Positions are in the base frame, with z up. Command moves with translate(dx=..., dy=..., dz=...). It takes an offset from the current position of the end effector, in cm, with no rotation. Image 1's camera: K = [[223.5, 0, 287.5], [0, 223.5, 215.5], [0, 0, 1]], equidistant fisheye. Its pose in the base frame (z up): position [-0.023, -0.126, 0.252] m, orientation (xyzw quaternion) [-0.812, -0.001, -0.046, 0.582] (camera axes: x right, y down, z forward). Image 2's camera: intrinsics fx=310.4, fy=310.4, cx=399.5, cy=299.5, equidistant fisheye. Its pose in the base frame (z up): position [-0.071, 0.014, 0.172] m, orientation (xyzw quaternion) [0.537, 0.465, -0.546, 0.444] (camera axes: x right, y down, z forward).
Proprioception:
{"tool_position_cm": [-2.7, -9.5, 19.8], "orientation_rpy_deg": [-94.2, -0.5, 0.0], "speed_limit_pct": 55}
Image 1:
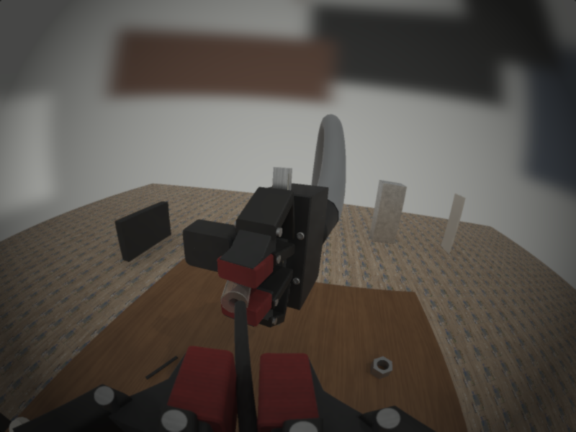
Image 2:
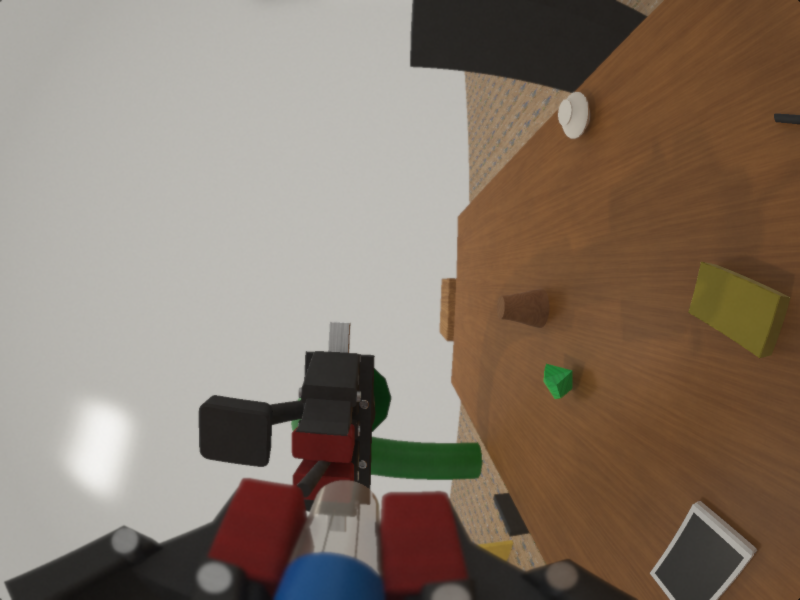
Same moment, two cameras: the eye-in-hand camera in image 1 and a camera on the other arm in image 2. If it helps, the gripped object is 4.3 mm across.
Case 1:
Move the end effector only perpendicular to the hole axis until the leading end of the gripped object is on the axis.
translate(dx=-0.6, dy=-0.1, dz=-1.3)
